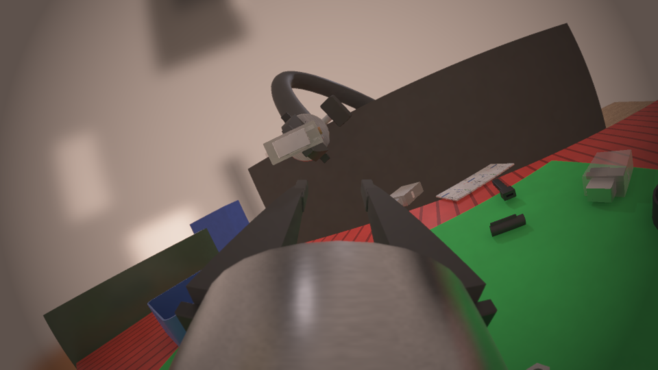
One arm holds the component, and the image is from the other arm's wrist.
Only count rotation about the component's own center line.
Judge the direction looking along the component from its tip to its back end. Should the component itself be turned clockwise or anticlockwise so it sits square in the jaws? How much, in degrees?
19° anticlockwise

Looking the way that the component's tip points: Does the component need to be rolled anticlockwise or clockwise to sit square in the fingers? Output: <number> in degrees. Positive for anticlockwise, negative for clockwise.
-19

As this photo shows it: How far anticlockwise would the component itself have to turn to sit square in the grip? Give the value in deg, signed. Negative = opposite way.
19

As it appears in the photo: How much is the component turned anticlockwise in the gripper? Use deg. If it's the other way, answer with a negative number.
-19
